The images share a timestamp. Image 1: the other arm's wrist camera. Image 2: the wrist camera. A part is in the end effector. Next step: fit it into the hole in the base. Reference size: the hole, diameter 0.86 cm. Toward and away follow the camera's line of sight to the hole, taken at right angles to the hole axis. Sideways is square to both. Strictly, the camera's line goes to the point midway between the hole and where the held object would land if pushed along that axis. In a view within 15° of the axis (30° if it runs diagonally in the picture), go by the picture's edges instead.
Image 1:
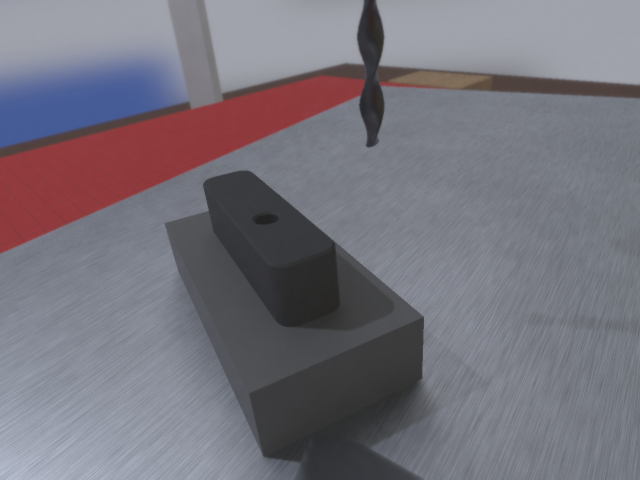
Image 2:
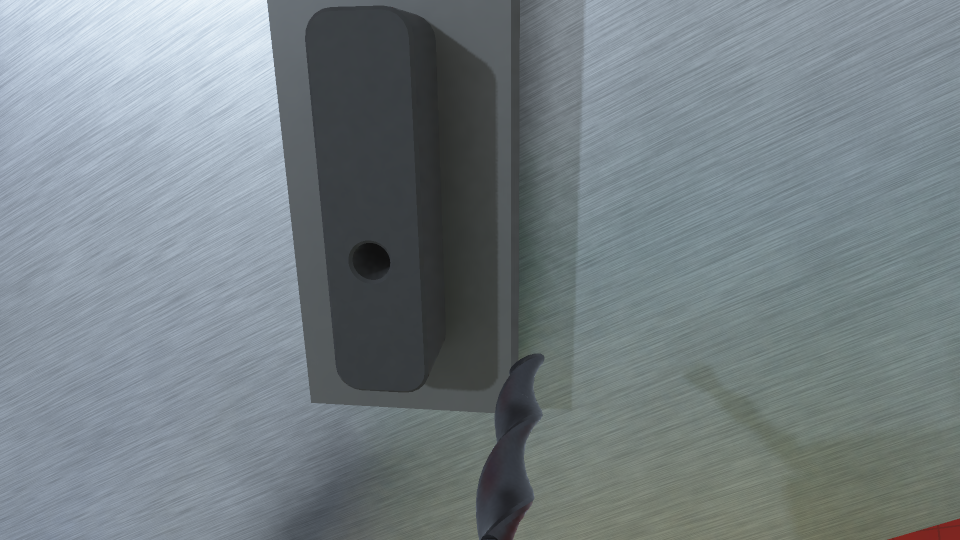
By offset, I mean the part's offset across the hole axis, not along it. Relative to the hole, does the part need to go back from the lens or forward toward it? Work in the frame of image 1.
Forward toward the lens, 3.7 mm.
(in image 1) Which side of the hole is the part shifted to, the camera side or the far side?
The far side, 3.7 mm.
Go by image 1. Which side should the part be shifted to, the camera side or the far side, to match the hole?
The camera side, 3.7 mm.
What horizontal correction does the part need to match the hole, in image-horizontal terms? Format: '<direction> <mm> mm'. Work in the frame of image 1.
left 37.7 mm
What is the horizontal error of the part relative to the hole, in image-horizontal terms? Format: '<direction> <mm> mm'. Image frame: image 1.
right 37.7 mm
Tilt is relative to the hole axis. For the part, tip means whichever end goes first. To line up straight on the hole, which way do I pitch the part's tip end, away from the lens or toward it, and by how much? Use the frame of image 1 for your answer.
Toward the lens, 3°
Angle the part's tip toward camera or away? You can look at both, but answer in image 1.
toward
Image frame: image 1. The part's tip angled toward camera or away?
away
